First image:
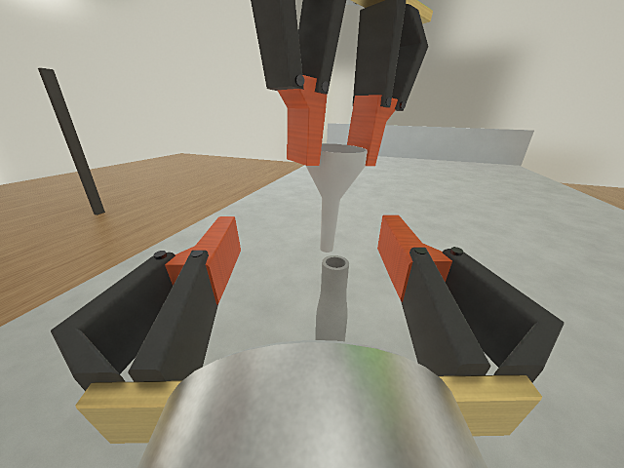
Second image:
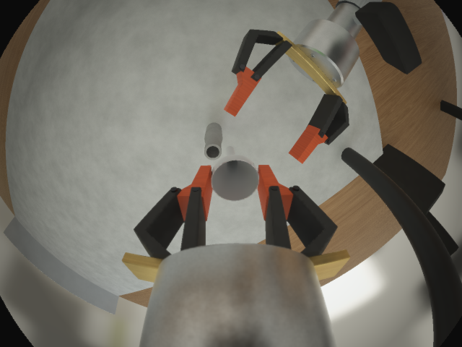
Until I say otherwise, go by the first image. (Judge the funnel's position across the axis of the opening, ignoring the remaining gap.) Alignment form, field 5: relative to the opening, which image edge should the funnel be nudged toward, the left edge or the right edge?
Right edge
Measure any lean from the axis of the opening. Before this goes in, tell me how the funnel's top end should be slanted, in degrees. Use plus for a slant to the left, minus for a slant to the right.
+2°
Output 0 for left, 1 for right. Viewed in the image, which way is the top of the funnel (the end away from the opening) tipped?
1
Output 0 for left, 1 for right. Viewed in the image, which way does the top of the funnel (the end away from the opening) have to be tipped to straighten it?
0
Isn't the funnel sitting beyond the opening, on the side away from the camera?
No
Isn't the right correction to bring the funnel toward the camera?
No
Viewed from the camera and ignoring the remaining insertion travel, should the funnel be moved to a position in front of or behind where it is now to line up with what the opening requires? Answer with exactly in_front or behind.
behind
